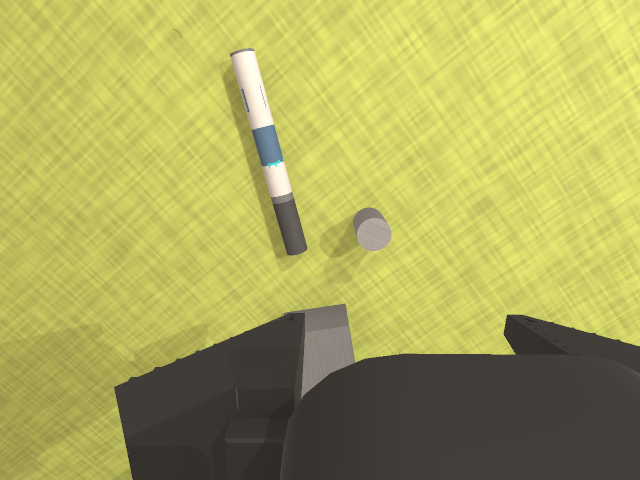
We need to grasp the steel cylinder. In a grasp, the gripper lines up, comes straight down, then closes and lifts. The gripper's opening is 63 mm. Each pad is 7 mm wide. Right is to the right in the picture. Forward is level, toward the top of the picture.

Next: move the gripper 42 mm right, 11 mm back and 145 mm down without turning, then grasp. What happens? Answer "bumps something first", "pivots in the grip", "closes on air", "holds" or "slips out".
bumps something first

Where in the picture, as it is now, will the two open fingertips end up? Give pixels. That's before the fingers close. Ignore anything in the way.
(374, 229) and (464, 230)

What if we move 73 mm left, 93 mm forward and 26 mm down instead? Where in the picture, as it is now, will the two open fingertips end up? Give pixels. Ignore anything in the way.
(68, 12) and (273, 12)

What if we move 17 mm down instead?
(305, 298) and (481, 299)

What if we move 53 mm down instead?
(310, 262) and (449, 262)

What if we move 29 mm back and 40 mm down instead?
(309, 333) and (451, 333)
